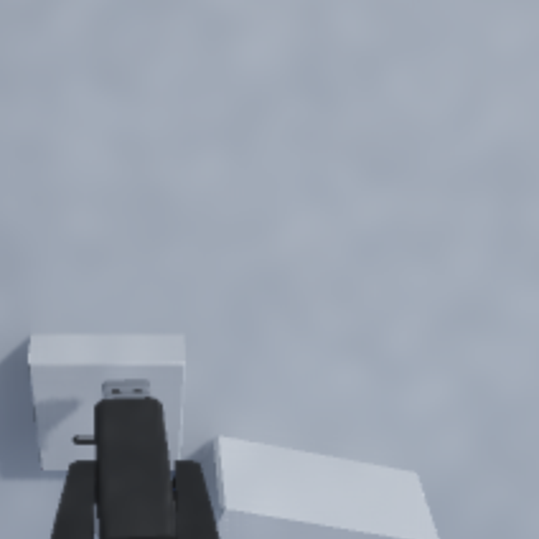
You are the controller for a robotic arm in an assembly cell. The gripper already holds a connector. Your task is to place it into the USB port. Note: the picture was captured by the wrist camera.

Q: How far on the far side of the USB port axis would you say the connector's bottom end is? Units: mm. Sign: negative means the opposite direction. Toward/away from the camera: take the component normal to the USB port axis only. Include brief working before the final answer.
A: Tip at x=126, y=384, USB port at x=94, y=440
Gap along the axis ≈ 9.6 mm
Pushed straight in, it lands at x=126, y=348
Its miss has a component of 92.6 px towards the camera
Scale that way ≈ 3.81 px/mm
Offset = 92.6 / 3.81 = 24.3 mm
Answer: -24.3
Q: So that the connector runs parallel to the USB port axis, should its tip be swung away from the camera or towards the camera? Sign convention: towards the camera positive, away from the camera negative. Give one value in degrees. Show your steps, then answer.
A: If it were straight, the connector would be seen about 42° from end-on
It's seen about 41° from end-on
Its tail end leans 42 - 41 = 1° towards the camera, so its tip points away from the camera
Answer: +1
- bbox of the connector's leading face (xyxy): [102, 377, 149, 390]
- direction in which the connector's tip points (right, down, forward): [-0.06, -0.69, 0.73]
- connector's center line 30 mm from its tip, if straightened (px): x=124, y=521
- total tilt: 4°
